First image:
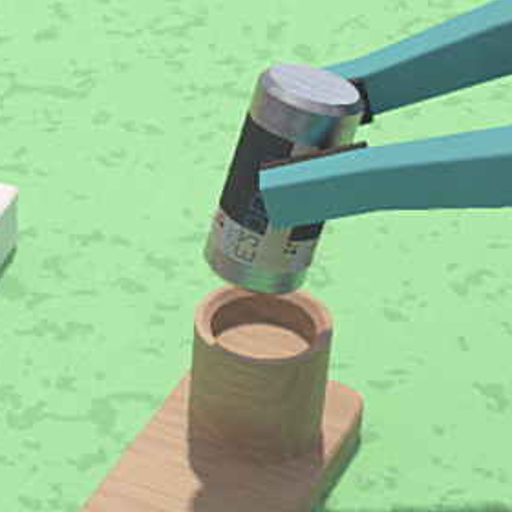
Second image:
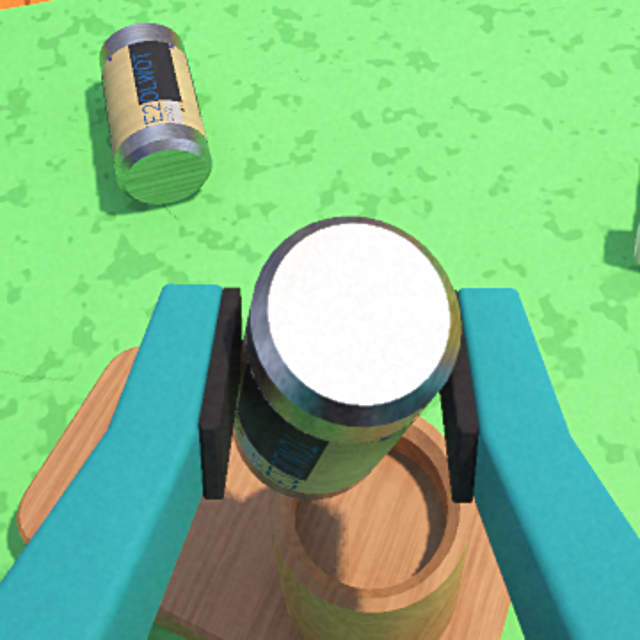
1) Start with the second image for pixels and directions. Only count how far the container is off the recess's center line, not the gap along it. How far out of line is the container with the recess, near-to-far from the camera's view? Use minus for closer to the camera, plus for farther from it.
+5 mm
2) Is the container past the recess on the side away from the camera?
Yes
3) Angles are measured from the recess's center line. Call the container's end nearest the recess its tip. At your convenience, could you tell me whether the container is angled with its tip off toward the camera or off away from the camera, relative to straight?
Away
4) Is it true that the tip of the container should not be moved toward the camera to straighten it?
No
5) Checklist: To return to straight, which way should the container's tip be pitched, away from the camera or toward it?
The tip should be pitched 13° toward the camera.
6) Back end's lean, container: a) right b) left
a
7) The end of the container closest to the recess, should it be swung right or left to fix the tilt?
It should be swung right.
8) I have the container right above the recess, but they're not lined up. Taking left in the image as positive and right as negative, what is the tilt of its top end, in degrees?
-9°
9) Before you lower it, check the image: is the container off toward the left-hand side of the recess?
Yes
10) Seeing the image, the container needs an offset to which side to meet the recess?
The right
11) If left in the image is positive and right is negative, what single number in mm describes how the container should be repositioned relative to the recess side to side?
-9 mm
